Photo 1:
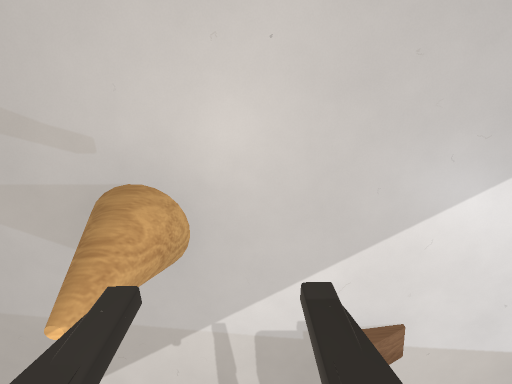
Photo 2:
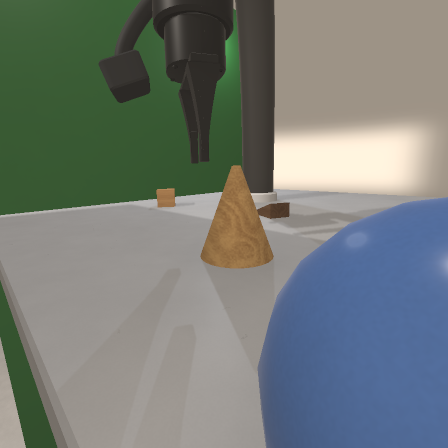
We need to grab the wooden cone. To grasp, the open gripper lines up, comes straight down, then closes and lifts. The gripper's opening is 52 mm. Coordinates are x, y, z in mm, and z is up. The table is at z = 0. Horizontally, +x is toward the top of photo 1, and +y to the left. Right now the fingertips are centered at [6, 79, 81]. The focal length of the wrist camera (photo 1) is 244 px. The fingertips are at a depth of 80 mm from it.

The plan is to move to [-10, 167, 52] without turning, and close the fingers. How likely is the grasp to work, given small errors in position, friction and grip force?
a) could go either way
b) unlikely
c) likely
b

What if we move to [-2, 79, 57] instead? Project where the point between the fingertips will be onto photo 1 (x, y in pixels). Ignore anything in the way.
[228, 266]

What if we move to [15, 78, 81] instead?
[223, 268]
